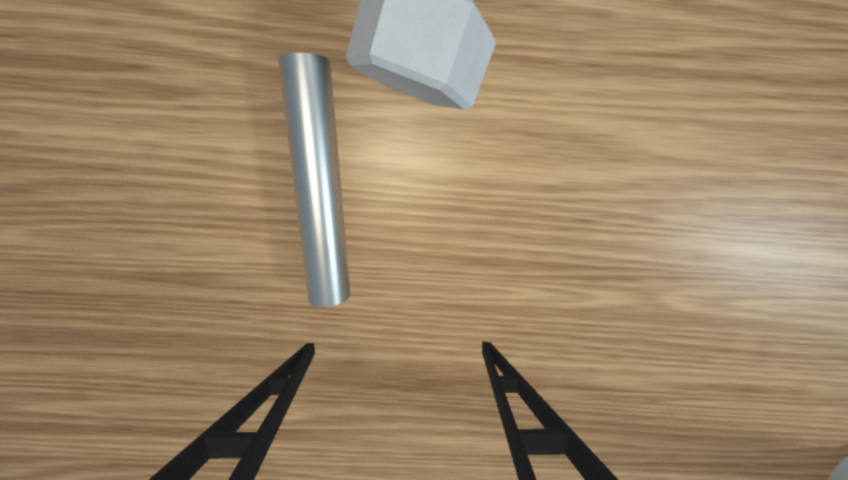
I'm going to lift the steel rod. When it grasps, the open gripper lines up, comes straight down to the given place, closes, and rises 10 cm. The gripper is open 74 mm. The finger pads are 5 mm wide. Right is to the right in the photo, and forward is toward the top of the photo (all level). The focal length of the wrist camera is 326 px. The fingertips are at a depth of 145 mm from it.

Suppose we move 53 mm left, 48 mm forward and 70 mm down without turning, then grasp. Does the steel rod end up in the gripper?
No.

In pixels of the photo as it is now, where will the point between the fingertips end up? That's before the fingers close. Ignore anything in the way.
[317, 211]
